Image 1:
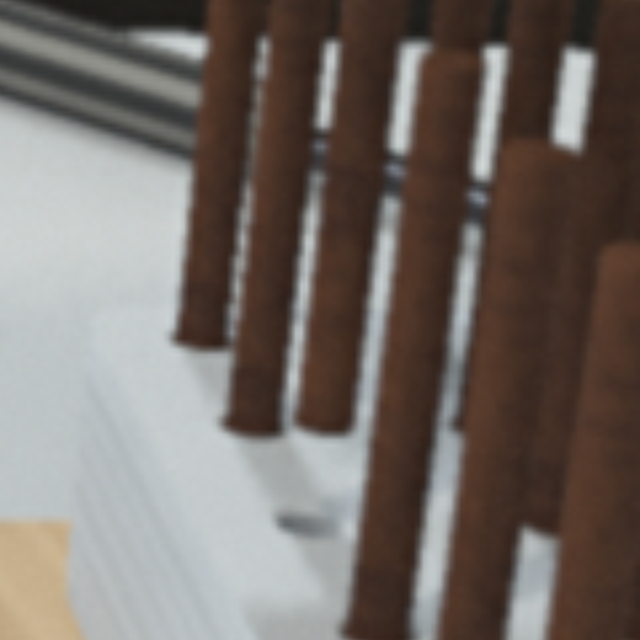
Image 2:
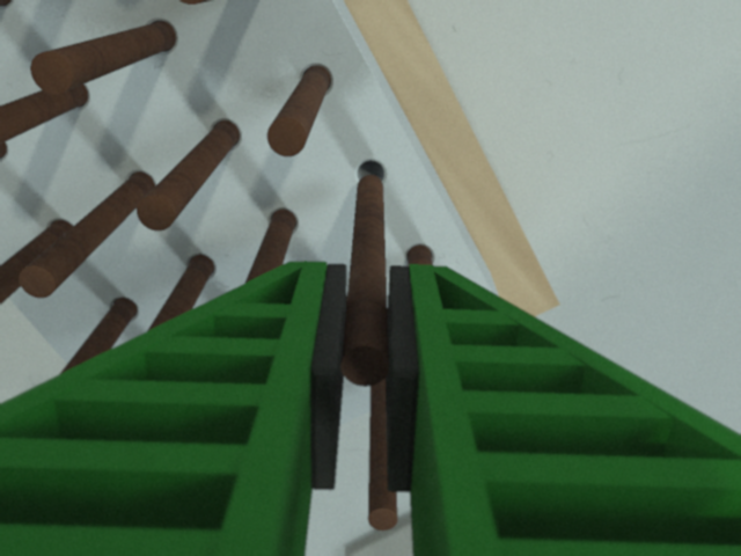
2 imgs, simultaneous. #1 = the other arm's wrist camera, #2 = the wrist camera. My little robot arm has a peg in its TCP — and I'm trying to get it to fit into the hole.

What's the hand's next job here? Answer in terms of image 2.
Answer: It's lined up and straight, so push it straight in.

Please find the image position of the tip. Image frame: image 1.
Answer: [324, 425]

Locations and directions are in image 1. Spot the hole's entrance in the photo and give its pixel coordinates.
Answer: [311, 522]

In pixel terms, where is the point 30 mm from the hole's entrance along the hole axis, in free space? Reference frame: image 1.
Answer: [358, 140]

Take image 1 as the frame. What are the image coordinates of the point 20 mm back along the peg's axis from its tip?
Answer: [355, 168]

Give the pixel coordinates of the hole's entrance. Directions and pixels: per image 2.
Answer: [370, 174]

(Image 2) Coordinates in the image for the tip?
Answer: [370, 187]

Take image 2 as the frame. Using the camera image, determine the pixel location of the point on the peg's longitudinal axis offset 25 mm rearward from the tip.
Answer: [368, 242]

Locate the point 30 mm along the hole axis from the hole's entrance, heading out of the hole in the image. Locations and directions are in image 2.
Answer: [368, 233]

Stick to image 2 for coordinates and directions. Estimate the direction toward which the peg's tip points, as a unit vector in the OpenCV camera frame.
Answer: [0.01, -0.43, 0.90]

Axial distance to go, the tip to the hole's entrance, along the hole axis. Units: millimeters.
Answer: 8 mm

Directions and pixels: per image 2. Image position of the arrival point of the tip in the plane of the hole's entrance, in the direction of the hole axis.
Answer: [370, 174]

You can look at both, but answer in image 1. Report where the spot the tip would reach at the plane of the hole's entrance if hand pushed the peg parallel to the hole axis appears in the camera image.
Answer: [312, 522]
